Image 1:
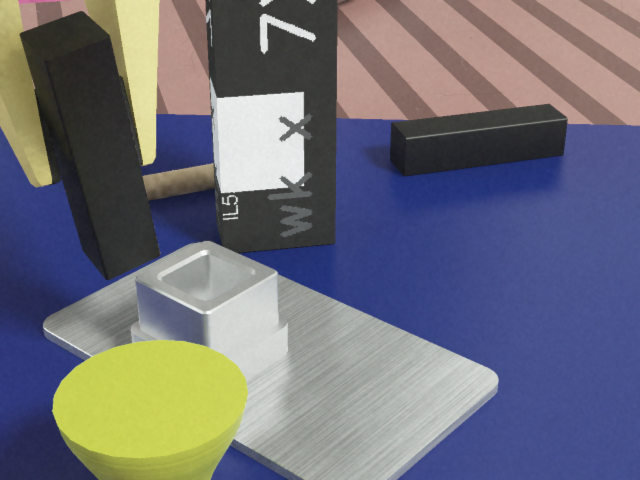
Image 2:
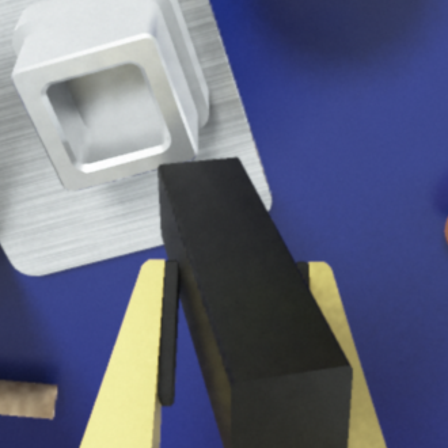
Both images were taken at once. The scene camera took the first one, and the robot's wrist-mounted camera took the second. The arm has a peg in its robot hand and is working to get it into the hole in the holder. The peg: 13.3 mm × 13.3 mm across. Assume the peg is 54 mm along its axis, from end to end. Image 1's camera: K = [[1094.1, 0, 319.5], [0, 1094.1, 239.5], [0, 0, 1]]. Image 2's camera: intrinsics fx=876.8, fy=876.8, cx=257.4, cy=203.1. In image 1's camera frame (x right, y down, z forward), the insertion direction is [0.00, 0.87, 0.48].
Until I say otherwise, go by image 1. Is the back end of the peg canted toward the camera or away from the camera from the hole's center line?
toward

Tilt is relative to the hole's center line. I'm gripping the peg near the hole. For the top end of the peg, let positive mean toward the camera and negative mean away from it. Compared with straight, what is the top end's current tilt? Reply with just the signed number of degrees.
11

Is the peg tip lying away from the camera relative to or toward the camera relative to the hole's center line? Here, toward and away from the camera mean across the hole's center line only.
away

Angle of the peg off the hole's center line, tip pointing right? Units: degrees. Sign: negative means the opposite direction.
6

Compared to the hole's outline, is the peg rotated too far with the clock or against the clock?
with

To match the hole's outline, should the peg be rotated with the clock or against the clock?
against
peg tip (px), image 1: [121, 252]
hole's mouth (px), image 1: [206, 274]
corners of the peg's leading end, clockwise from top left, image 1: [81, 249], [135, 224], [161, 255], [106, 281]
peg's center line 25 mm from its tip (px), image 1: [97, 160]
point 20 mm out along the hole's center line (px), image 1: [201, 192]
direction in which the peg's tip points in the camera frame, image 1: [0.08, 0.76, 0.65]
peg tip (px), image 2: [200, 198]
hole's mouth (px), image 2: [107, 118]
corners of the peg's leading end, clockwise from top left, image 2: [157, 164], [240, 156], [240, 229], [161, 238]
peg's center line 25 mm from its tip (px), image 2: [233, 279]
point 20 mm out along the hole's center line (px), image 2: [95, 189]
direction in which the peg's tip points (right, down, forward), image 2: [-0.24, -0.45, 0.86]
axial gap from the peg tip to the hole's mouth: 4.0 mm
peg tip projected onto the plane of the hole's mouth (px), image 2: [200, 184]
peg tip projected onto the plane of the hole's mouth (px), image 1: [122, 268]

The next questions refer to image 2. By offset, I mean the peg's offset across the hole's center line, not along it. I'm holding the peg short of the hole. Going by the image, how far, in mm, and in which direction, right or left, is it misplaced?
15.4 mm, right
